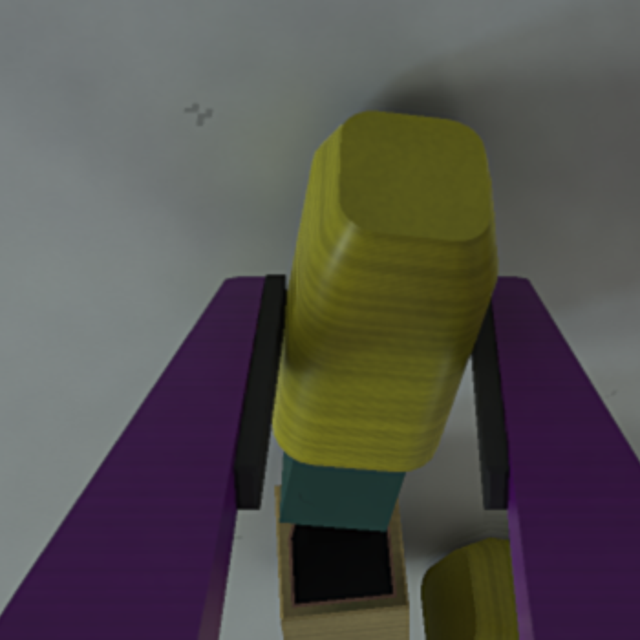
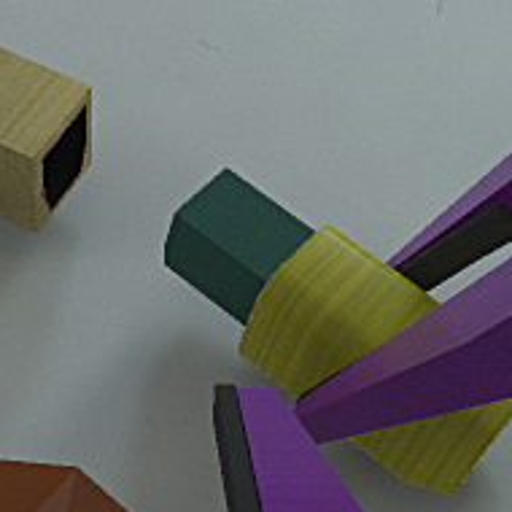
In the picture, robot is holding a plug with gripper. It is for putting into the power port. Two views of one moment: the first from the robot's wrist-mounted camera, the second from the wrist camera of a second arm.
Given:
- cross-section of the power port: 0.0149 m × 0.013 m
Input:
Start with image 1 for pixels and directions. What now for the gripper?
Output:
Swing the plug's tail end 11° left and 5° toward the camera, pivoting on its tip. Twist it 6° counterclockwise, as seen from its tail end. Then guide it straight in.
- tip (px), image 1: (334, 472)
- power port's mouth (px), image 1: (340, 544)
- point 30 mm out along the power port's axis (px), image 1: (331, 444)
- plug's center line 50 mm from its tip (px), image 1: (406, 201)
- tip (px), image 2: (190, 219)
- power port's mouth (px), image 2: (65, 161)
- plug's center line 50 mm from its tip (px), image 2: (466, 426)
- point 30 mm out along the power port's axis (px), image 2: (236, 240)
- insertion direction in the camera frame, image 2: [-0.86, -0.40, 0.32]
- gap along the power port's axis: 22.3 mm
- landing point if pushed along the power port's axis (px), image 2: (65, 161)
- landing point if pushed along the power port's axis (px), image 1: (340, 544)
